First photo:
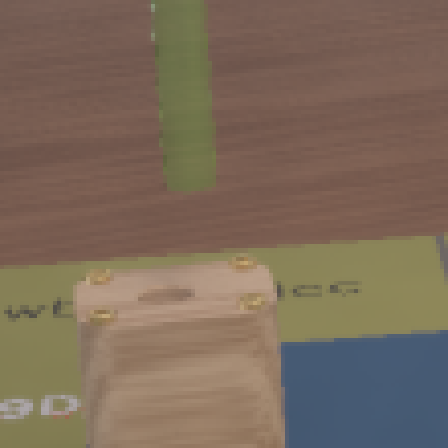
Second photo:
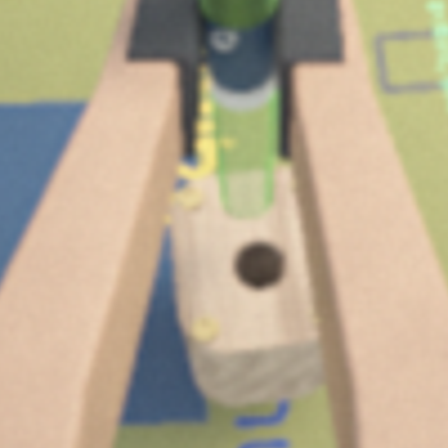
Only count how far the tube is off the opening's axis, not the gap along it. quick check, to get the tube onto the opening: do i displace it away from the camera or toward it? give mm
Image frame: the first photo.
toward the camera, 1.8 mm
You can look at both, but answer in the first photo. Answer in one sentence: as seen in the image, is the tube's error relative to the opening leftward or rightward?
Its error is rightward.
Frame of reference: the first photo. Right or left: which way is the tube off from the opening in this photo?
It's off to the right.
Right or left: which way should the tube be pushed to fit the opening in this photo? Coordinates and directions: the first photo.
It should be pushed to the left.
